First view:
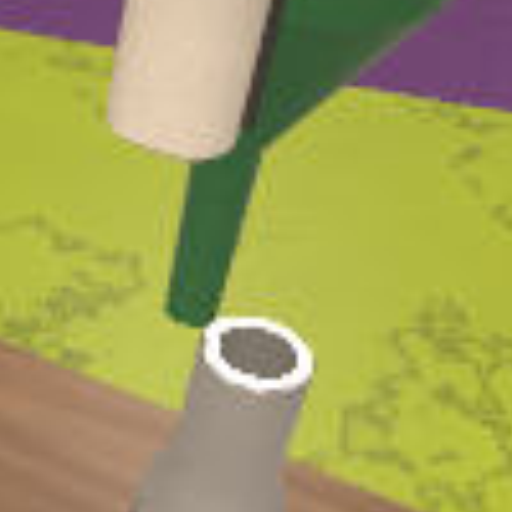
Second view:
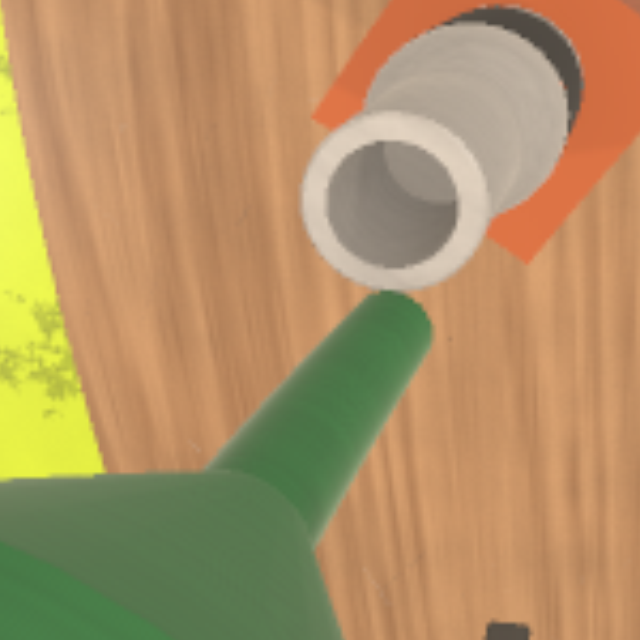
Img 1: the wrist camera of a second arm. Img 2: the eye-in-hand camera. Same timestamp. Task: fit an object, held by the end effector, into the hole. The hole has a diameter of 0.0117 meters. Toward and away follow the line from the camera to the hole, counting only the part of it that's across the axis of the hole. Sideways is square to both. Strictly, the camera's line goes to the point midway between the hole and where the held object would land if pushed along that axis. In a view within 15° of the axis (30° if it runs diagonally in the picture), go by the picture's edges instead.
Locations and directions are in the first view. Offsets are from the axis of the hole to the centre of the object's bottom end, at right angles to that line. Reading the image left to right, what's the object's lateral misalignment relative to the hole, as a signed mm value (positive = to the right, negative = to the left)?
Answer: -10.6 mm

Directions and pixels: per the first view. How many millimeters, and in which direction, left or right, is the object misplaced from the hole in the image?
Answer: 10.6 mm, left

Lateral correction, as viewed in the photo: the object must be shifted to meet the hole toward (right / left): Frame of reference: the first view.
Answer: Right

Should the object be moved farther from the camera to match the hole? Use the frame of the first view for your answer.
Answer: No

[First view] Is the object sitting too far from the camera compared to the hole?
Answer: Yes

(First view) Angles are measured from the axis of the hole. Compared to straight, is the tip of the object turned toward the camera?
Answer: Yes

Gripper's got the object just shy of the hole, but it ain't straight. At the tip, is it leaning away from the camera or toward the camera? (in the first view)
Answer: Toward
